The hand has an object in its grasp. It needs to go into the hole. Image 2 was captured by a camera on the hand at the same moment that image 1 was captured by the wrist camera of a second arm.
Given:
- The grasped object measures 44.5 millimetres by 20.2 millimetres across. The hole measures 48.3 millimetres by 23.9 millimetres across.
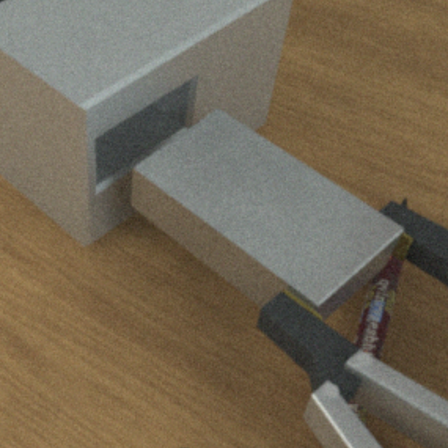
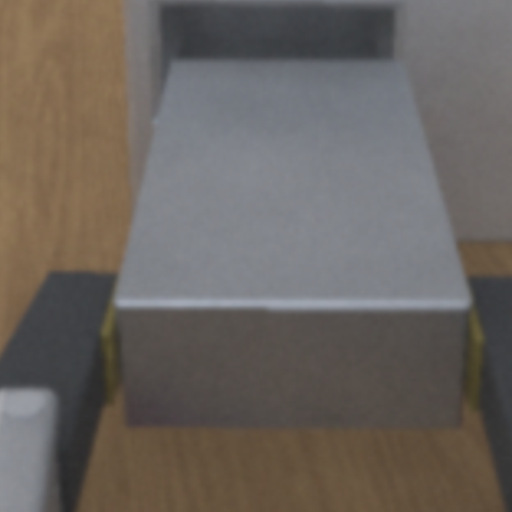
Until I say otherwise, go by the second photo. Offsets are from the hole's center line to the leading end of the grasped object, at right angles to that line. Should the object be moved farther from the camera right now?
No

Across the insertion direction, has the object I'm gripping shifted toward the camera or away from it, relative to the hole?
It has shifted away from the camera.

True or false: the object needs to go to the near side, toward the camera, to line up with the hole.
True

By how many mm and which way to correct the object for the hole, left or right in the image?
2.3 mm left
